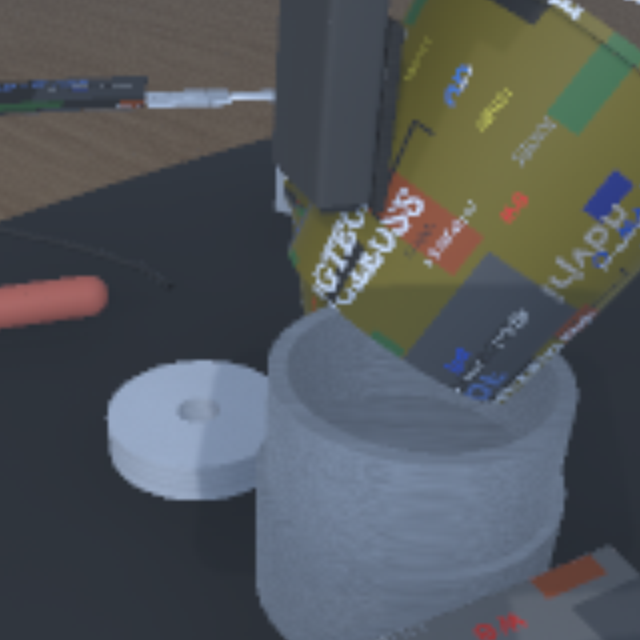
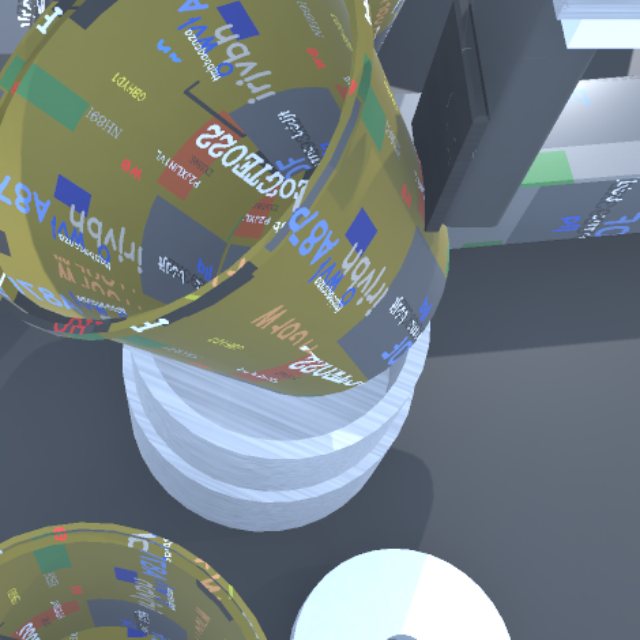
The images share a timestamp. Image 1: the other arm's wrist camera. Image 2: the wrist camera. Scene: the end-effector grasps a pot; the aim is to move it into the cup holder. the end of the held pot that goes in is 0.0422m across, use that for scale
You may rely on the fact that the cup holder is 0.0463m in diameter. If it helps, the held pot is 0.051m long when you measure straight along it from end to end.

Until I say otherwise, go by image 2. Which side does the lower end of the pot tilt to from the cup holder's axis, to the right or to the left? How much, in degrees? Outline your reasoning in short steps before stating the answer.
Lower end at (322, 272)
50 mm back along its center line: (146, 112)
If it were straight, that would be at (376, 80)
The difference has a component of 220.1 px to the left
At about 8.33 px/mm, that's 220.1 / 8.33 = 26.4 mm
Its rear end leans asin(26.4 / 50) = 32° that way, so its lower end points to the right
So: 32 deg right
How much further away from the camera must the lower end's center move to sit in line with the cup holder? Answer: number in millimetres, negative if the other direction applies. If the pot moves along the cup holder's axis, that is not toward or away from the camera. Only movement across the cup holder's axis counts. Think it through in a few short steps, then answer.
Image 2: lower end at (322, 272), cup holder at (277, 311)
Image 1: lower end at (399, 320), cup holder at (423, 369)
Let g be the gap along the axis, d the offset away from image 2's camera, and s the offset to the right in image 2
s ≈ 5.8 mm
In image 2 it looks 7.5 mm out along the axis: 0.42 g + 0.91 d - 0.04 s = 7.5
In image 1 it looks 7.3 mm out along the axis: 0.85 g - 0.51 d - 0.15 s = 7.3
Solving: g = 11.5 mm, d = 3.2 mm
So: -3.2
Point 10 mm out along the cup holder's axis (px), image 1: (430, 318)
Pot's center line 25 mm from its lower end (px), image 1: (493, 191)
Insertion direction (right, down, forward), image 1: [-0.09, 0.80, 0.59]
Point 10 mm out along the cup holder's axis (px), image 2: (282, 286)
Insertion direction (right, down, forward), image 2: [0.00, 0.42, 0.91]
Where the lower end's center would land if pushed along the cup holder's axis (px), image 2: (314, 302)
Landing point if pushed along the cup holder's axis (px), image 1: (393, 381)
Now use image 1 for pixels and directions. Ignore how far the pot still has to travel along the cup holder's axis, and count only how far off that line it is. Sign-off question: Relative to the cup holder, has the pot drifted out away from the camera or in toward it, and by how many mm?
In toward the camera, 4.6 mm
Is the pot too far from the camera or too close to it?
Too close to the camera, by 4.6 mm.
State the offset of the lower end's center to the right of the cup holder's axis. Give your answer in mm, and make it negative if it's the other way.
-4.8
